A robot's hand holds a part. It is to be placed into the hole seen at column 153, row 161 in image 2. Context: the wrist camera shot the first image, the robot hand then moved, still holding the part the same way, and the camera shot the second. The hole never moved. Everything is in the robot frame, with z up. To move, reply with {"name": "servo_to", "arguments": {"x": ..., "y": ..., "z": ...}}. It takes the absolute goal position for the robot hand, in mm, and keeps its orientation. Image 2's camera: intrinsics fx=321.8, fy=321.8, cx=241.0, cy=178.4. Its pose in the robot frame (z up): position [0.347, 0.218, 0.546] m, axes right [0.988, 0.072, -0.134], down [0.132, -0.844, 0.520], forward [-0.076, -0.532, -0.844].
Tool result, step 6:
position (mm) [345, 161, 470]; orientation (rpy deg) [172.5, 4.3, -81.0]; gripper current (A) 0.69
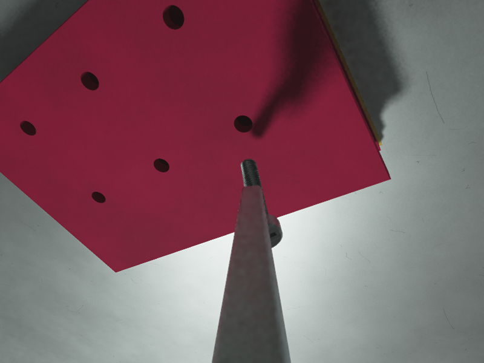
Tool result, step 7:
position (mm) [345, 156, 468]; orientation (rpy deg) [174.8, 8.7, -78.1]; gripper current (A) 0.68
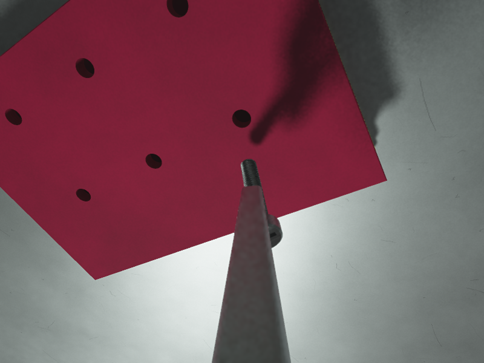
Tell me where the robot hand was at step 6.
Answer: [345, 161, 470]
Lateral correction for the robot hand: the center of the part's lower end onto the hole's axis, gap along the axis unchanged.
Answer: {"name": "servo_to", "arguments": {"x": 305, "y": 147, "z": 468}}
